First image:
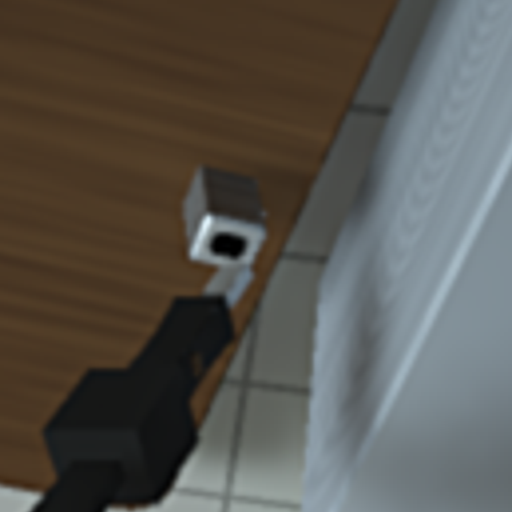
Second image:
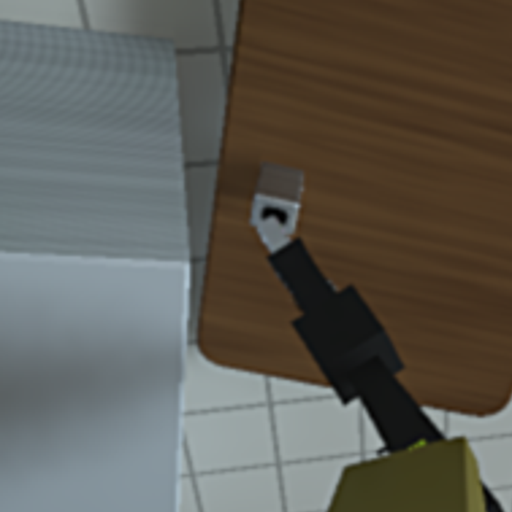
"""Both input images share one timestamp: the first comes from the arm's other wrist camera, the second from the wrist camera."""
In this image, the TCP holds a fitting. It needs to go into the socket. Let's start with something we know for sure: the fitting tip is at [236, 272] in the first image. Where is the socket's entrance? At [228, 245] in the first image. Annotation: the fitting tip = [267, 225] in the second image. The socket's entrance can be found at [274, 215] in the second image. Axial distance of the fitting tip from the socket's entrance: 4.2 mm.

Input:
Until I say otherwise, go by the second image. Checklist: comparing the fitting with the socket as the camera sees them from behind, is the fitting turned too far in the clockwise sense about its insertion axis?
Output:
No
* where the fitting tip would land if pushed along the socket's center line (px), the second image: [270, 211]
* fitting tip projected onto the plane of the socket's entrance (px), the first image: [233, 251]

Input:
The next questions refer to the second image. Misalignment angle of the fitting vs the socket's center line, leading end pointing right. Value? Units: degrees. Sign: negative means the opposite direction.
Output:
-26

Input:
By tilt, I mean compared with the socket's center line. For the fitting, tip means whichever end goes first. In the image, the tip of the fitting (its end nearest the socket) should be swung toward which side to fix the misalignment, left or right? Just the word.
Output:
right
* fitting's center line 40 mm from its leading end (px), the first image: [93, 477]
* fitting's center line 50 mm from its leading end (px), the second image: [398, 420]
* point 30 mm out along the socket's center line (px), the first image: [257, 413]

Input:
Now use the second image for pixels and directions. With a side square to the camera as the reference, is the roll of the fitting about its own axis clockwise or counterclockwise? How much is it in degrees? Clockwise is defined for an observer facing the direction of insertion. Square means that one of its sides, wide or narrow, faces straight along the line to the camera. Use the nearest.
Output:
Can't tell exactly from this view: probably between 28 deg clockwise and 6 deg counterclockwise. A closer look or another angle would help.
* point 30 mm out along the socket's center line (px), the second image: [253, 328]

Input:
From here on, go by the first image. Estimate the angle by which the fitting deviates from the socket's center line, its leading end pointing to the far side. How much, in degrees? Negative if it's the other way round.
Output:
+9

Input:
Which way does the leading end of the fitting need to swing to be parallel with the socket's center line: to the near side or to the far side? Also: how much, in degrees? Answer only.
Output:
near side, 9 deg
